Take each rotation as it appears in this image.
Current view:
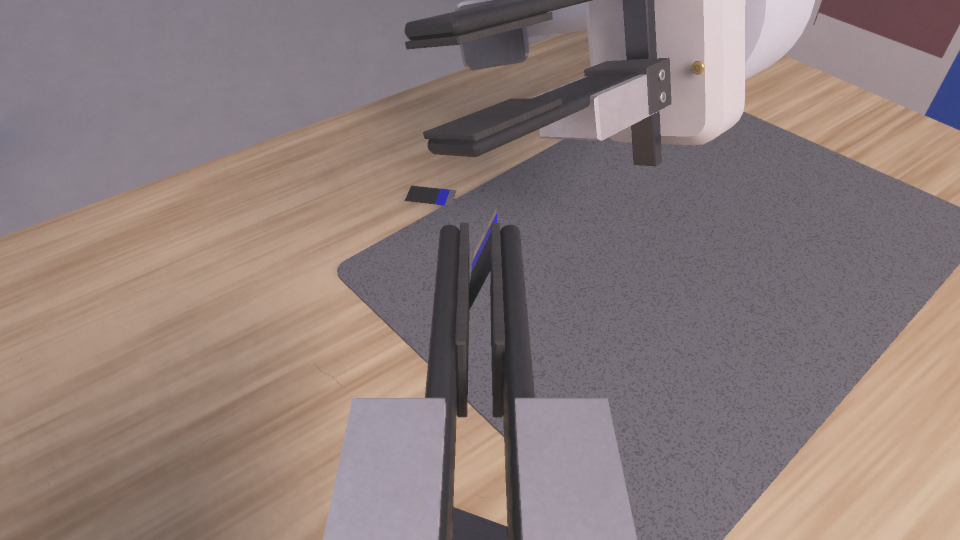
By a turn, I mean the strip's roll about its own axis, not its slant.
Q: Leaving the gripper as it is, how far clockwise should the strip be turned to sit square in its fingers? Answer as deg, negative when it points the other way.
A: -23
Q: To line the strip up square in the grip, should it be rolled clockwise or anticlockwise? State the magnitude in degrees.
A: 23° anticlockwise
